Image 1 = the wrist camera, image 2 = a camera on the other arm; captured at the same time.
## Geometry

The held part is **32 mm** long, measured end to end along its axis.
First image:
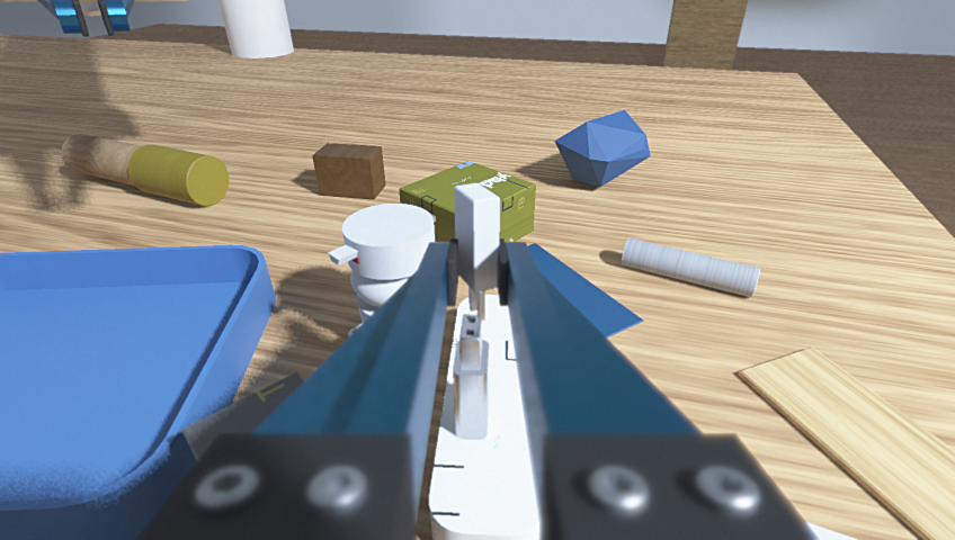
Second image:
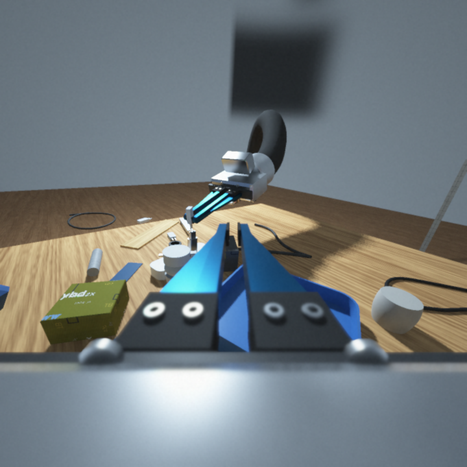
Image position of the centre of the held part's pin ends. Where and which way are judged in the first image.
(476, 314)
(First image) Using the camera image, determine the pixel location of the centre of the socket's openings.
(470, 325)
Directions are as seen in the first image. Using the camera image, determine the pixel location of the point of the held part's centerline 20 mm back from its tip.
(476, 242)
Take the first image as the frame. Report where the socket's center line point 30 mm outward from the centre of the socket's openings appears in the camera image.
(468, 221)
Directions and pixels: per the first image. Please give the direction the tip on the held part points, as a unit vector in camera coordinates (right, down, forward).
[0.00, 0.89, 0.46]
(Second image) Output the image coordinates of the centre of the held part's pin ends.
(191, 228)
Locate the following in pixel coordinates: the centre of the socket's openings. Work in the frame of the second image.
(192, 231)
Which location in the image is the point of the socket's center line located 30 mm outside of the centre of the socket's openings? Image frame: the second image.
(191, 211)
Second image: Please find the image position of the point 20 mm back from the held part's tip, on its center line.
(190, 216)
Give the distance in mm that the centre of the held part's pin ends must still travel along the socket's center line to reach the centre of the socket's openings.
3.7 mm
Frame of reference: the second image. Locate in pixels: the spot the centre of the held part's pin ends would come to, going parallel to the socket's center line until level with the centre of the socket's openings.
(191, 231)
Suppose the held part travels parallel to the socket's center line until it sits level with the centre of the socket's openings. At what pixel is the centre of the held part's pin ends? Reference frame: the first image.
(477, 325)
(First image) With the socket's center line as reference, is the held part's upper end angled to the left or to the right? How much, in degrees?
0°
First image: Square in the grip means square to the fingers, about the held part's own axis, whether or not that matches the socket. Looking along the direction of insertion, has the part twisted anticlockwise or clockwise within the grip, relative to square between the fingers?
anticlockwise
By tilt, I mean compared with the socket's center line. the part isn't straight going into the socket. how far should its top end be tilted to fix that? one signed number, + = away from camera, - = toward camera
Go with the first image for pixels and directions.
-6°
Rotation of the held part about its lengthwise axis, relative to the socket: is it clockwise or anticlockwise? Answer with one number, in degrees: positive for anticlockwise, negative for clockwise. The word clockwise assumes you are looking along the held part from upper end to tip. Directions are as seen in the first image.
28
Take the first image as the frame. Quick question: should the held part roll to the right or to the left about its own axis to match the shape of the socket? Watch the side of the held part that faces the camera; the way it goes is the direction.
Left
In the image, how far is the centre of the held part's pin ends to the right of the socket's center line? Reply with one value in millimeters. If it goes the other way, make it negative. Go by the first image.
1.6
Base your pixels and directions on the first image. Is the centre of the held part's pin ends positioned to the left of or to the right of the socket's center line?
Right
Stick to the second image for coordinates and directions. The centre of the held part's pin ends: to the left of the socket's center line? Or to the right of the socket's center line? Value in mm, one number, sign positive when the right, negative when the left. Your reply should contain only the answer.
-1.0
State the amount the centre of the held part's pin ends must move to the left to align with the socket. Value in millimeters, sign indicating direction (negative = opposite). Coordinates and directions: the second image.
-1.0
